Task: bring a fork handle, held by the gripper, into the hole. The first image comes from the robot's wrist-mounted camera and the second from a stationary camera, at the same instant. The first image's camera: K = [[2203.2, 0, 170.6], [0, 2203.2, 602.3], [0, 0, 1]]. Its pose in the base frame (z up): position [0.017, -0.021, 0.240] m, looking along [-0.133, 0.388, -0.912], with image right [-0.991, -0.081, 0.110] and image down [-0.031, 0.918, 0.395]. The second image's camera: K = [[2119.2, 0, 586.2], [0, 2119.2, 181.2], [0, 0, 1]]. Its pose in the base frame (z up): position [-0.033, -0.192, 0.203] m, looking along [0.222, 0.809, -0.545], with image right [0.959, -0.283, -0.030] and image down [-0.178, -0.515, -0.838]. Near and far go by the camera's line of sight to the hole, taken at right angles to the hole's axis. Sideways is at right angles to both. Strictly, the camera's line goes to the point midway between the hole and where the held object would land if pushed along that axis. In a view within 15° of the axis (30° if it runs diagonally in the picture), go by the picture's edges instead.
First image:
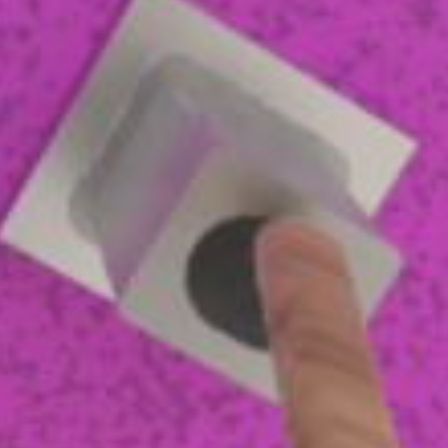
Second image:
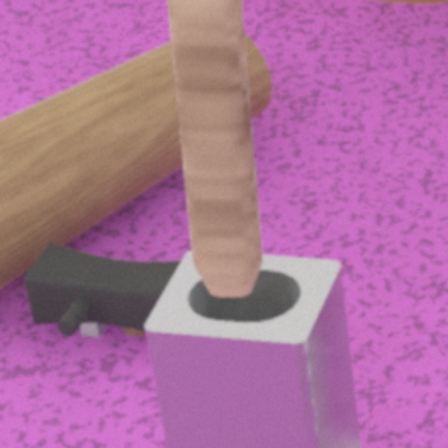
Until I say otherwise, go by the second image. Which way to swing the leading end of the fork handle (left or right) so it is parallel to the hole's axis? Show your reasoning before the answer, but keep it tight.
Leading end at x=230, y=290
30 mm back along its center line: x=210, y=61
If it were straight, that would be at x=199, y=79
The difference has a component of 13.5 px right
At about 8.76 px/mm, that's 13.5 / 8.76 = 1.5 mm
Its back end leans asin(1.5 / 30) = 3° that way, so its leading end points left
=> Right
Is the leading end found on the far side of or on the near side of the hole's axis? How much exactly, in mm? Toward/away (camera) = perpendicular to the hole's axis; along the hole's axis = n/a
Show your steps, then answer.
The second image: leading end at x=230, y=290, hole at x=244, y=295
The first image: leading end at x=297, y=237, hole at x=260, y=284
Let g be the gap along the axis, d the offset away from the second image's camera, and s the offset to the right in the second image
s ≈ -1.6 mm
In the second image it looks 0.8 mm out along the axis: 0.82 g + 0.58 d = 0.8
In the first image it looks 4.8 mm across the axis (right is positive): -0.61 d - 0.79 s = 4.8
Solving: g = 5.1 mm, d = -5.8 mm
=> 5.8 mm to the near side
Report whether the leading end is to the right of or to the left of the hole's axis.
Left
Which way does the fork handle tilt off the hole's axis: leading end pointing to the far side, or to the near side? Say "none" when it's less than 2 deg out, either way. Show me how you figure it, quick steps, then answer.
Leading end at x=230, y=290
30 mm back along its center line: x=210, y=61
If it were straight, that would be at x=199, y=79
The difference has a component of 19.6 px to the far side
At about 4.21 px/mm, that's 19.6 / 4.21 = 4.7 mm
Its back end leans asin(4.7 / 30) = 9° that way, so its leading end points to the near side
=> Near side
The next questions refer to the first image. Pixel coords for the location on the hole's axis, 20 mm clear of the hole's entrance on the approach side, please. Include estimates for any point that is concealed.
x=296, y=348
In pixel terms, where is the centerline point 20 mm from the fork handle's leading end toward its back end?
x=318, y=333
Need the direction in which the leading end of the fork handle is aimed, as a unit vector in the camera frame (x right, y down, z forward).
[-0.04, -0.53, 0.85]
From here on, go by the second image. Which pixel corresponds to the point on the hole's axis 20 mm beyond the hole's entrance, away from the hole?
x=224, y=161
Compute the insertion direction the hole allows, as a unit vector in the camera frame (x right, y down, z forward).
[0.03, 0.84, 0.54]
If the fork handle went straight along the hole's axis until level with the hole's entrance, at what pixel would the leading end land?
x=235, y=323
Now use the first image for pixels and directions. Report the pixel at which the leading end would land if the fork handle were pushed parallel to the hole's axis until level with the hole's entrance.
x=288, y=223
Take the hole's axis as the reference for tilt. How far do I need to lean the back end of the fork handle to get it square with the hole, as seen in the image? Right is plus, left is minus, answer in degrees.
8°
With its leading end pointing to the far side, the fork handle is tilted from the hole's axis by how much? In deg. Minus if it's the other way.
-5
